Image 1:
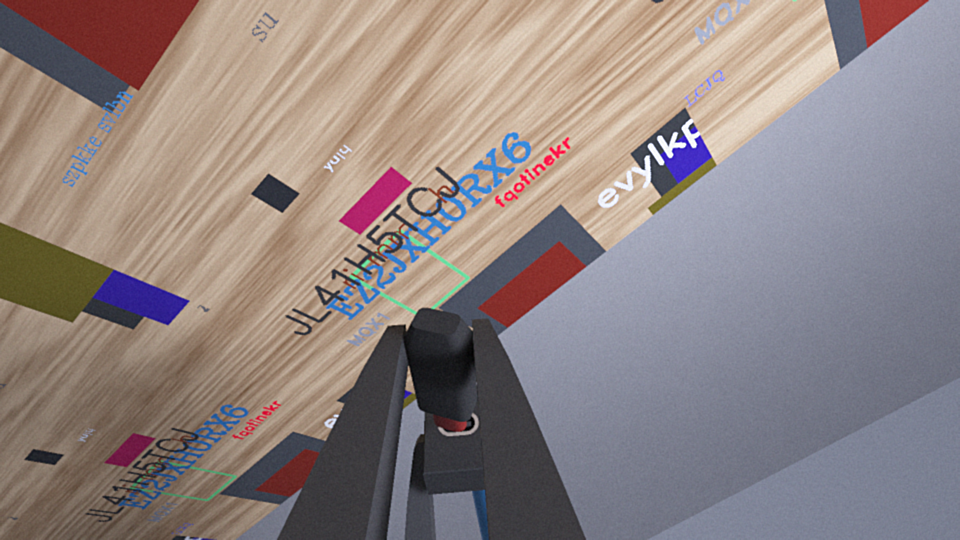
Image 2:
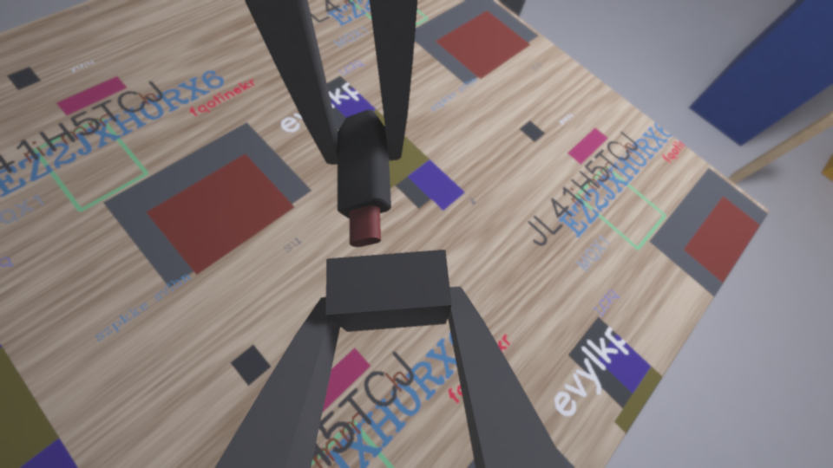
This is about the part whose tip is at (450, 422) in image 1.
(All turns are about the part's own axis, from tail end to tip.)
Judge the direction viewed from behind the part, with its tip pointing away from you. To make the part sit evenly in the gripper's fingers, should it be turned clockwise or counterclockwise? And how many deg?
Counterclockwise, 22°
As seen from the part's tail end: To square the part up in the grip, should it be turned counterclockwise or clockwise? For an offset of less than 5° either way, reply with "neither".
Counterclockwise
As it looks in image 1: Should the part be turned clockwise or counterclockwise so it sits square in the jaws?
Counterclockwise
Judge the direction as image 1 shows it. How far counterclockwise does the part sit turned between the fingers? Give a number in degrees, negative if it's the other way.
-22
